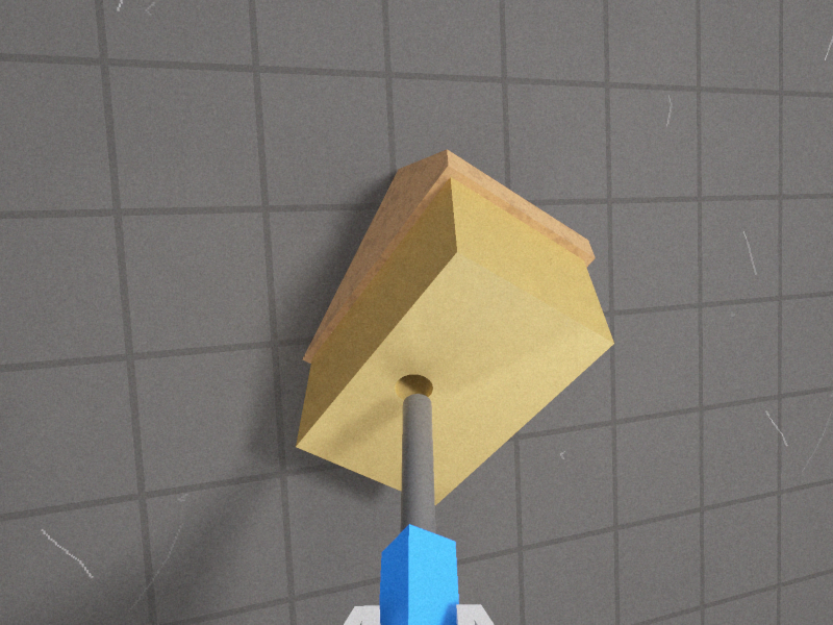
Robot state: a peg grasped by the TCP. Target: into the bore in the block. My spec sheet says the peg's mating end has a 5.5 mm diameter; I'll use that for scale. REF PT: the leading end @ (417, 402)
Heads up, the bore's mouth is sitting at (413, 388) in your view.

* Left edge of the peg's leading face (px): (405, 402)
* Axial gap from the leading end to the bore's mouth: 4 mm
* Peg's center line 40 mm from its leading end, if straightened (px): (417, 602)
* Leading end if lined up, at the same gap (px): (413, 402)
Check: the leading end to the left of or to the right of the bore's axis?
Right
